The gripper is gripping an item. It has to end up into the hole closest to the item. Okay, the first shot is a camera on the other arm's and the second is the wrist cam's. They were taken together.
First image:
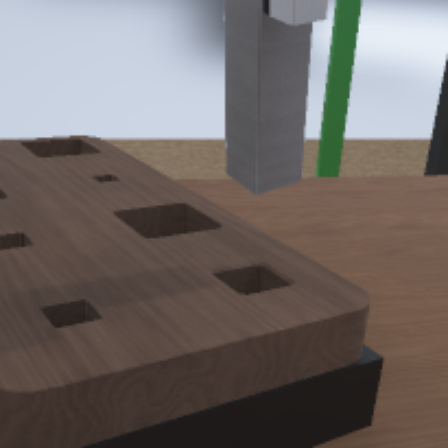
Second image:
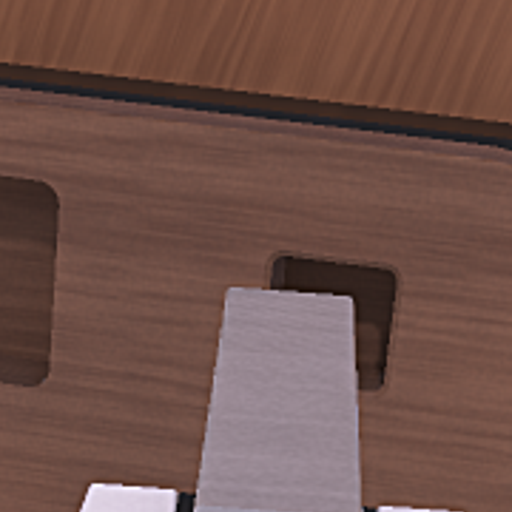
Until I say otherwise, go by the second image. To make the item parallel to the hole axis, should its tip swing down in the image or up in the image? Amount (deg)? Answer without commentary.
Down, 9 degrees
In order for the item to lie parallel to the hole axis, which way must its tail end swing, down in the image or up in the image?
Up
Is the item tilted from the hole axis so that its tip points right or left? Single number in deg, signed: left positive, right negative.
7
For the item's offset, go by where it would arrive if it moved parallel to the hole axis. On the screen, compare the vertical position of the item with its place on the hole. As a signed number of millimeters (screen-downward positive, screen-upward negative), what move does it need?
+2.8 mm
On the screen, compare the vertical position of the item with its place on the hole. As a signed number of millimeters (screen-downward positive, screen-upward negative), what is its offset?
-2.8 mm
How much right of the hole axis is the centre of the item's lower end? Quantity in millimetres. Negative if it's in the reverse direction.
-1.8
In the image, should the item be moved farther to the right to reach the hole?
Yes
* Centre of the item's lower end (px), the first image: (263, 176)
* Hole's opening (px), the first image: (252, 276)
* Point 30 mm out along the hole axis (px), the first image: (260, 175)
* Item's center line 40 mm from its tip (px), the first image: (268, 22)
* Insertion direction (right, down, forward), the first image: [-0.06, 0.87, 0.48]
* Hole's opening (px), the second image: (327, 325)
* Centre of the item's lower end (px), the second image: (285, 350)
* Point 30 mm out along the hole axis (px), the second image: (298, 375)
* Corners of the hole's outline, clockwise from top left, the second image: (272, 255), (398, 271), (381, 395), (259, 377)
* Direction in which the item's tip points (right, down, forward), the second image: [0.04, -0.48, 0.88]
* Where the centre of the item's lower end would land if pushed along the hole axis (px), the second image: (315, 305)
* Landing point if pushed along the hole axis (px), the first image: (255, 272)
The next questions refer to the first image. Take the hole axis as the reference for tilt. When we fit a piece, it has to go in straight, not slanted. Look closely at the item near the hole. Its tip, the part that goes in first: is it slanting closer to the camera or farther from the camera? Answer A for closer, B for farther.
B
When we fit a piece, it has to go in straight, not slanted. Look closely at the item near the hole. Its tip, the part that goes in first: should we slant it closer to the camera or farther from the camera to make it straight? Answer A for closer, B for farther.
A
